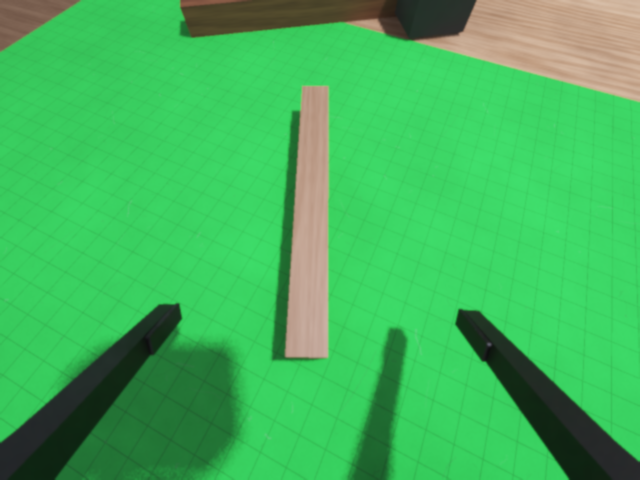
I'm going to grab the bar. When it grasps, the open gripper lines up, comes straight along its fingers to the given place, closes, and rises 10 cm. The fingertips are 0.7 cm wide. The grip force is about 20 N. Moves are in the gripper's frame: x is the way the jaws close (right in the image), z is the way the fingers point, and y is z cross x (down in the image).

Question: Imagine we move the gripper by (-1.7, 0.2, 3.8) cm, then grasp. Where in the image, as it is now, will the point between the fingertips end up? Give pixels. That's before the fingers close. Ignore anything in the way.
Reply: (284, 269)

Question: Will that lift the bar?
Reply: Yes.

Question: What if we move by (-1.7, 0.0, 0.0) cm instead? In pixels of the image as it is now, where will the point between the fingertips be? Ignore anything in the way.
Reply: (271, 312)

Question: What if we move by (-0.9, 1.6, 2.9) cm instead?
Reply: (300, 304)
